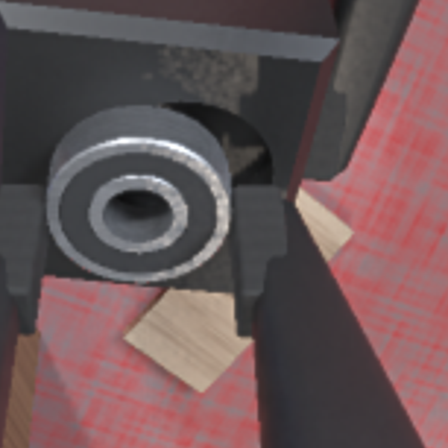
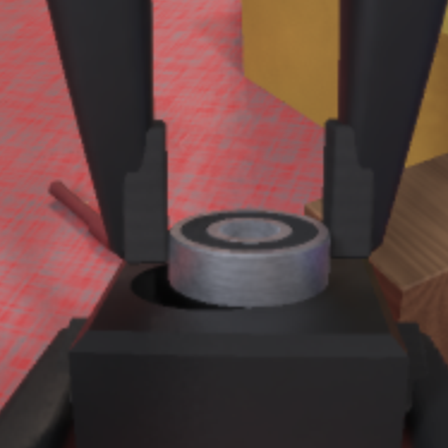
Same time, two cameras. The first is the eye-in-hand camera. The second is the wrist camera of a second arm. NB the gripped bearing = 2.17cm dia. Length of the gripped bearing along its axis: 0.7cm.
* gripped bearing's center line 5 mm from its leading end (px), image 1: [138, 206]
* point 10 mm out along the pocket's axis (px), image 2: [210, 211]
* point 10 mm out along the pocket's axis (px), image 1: [183, 232]
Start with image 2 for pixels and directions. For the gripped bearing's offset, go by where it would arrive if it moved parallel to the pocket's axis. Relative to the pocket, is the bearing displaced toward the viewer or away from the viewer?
Away from the viewer
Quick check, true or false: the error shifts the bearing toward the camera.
False
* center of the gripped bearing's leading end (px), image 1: [139, 179]
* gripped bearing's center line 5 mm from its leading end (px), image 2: [249, 242]
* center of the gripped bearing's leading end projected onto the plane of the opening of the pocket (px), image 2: [249, 281]
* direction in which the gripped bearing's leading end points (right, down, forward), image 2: [0.00, 0.95, 0.30]
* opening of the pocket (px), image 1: [182, 175]
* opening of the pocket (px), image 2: [211, 282]
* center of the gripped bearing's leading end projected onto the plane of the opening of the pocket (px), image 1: [139, 176]
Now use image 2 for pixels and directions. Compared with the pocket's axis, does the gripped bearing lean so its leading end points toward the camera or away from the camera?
away
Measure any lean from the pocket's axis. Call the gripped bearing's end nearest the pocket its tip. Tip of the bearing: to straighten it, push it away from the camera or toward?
Toward
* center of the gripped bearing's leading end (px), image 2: [249, 277]
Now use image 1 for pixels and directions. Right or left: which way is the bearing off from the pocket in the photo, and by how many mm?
Left, 5.2 mm
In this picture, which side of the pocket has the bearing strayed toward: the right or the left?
It has strayed toward the left.
